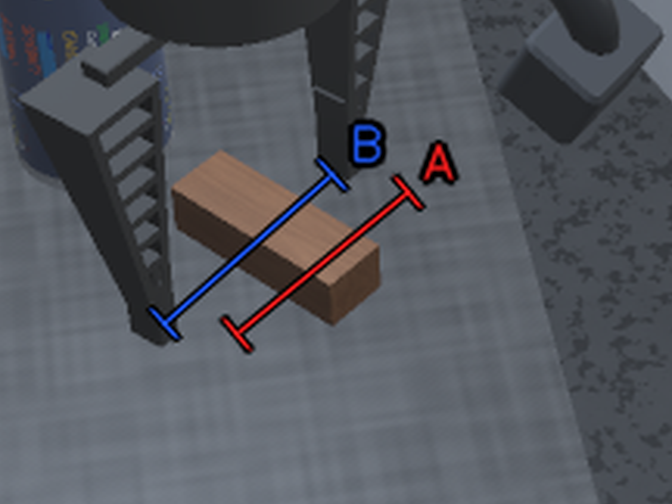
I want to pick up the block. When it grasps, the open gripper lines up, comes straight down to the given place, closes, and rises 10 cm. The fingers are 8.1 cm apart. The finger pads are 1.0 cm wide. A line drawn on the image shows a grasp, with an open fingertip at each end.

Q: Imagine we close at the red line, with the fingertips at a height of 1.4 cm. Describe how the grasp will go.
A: It's held firmly, and lifts cleanly.
